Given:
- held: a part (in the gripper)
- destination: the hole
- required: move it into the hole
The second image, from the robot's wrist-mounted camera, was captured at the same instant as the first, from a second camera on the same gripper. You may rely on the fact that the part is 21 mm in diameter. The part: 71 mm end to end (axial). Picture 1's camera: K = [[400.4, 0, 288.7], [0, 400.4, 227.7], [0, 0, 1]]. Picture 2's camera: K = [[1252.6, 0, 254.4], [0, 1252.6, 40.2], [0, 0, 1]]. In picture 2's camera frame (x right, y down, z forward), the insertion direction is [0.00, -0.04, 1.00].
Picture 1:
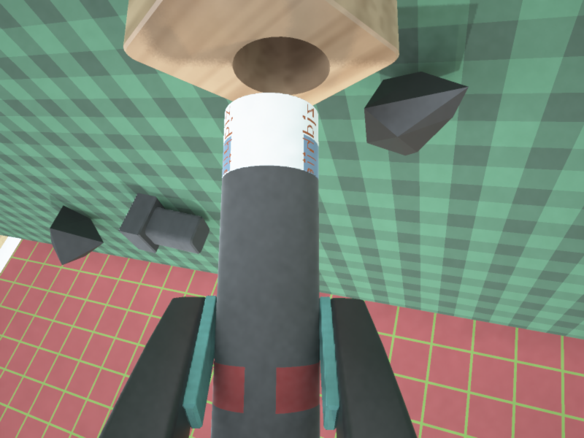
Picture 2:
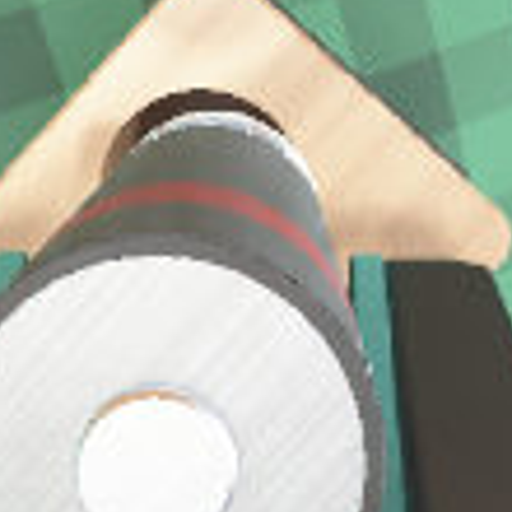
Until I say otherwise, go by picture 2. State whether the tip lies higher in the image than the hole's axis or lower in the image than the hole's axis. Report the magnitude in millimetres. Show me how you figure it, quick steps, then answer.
Tip at [214, 214], hole at [201, 191]
Gap along the axis ≈ 12.0 mm
Pushed straight in, it lands at [217, 195]
Its miss has a component of 4.0 px toward the bottom of the picture
Scale that way ≈ 8.99 px/mm
Offset = 4.0 / 8.99 = 0.4 mm
Answer: lower, 0.4 mm
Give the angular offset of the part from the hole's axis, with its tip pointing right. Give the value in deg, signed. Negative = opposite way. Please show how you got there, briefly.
Tip at [214, 214]
50 mm back along its center line: [183, 345]
If it were straight, that would be at [190, 356]
The difference has a component of 6.7 px left
At about 16.33 px/mm, that's 6.7 / 16.33 = 0.4 mm
Its back end leans asin(0.4 / 50) = 0° that way
Answer: 0
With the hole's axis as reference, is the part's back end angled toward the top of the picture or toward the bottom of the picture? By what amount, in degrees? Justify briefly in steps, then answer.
Tip at [214, 214]
50 mm back along its center line: [183, 345]
If it were straight, that would be at [190, 356]
The difference has a component of 10.5 px toward the top of the picture
At about 16.17 px/mm, that's 10.5 / 16.17 = 0.6 mm
Its back end leans asin(0.6 / 50) = 1° that way, so its tip points toward the bottom of the picture
Answer: up, 1°
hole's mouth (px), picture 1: [281, 69]
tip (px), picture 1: [271, 115]
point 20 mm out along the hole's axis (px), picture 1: [279, 149]
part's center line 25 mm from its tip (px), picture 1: [269, 223]
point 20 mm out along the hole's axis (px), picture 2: [192, 224]
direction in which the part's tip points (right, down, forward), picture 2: [0.01, -0.02, 1.00]
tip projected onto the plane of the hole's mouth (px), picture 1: [273, 68]
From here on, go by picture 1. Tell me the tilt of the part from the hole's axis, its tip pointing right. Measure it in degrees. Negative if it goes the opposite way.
-1
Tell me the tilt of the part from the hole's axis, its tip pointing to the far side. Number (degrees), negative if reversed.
-1
